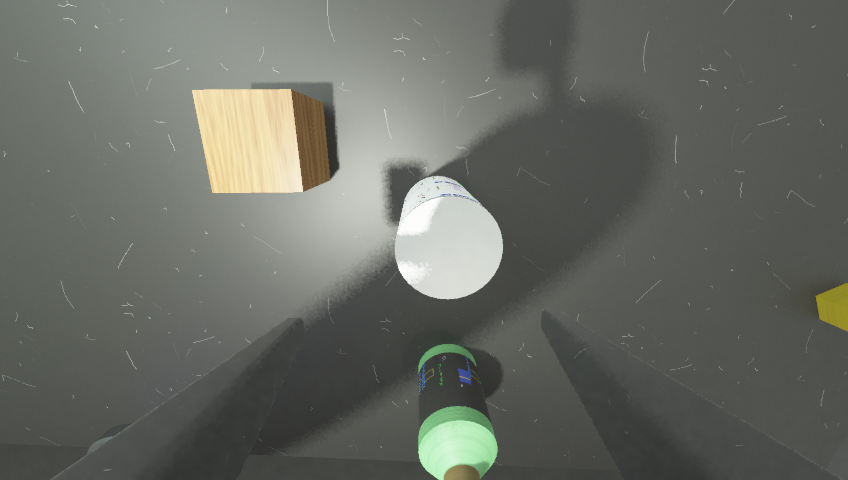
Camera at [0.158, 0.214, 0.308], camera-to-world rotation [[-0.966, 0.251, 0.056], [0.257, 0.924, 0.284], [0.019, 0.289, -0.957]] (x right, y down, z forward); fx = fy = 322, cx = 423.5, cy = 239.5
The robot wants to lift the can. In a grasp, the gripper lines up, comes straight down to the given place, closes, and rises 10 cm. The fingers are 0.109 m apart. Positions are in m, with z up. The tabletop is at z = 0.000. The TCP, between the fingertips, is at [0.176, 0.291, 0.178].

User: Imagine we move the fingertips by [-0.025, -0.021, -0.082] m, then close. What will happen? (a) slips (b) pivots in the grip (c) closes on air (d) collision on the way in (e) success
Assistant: e

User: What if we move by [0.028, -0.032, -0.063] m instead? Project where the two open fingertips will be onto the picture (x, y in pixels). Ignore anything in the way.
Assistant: [277, 238] and [452, 232]

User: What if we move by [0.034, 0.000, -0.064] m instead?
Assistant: [287, 285] and [453, 280]

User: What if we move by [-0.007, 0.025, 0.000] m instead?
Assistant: [336, 367] and [563, 359]

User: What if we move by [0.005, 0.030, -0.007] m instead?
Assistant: [319, 372] and [535, 364]

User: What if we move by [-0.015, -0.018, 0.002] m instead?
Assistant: [319, 286] and [570, 278]

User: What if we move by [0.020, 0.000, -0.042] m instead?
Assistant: [295, 295] and [481, 289]

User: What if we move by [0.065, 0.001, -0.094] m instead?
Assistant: [264, 279] and [409, 274]

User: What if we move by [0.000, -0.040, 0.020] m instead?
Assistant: [245, 264] and [544, 254]
